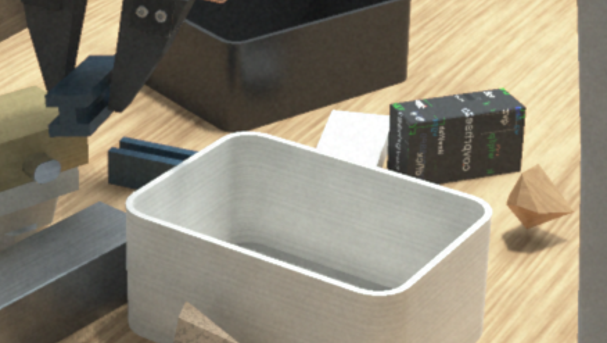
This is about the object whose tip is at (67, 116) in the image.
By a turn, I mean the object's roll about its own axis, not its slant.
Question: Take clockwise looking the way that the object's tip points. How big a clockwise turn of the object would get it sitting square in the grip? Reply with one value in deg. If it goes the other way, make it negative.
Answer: -15

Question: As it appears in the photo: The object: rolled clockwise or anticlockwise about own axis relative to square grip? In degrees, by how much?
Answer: Anticlockwise, 15 degrees

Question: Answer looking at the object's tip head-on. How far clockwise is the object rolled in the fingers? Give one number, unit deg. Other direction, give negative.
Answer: -15
